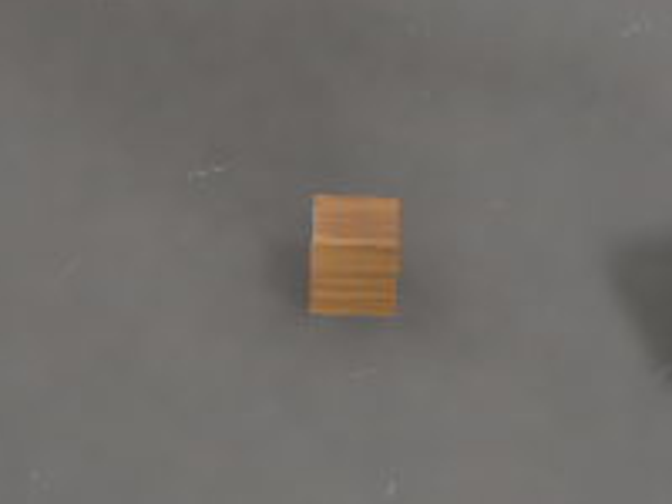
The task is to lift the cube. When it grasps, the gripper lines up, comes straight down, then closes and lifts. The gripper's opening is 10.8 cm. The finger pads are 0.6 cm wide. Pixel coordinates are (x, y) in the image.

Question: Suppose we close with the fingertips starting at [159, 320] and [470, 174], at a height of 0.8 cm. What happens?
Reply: It slips out as the fingers close.
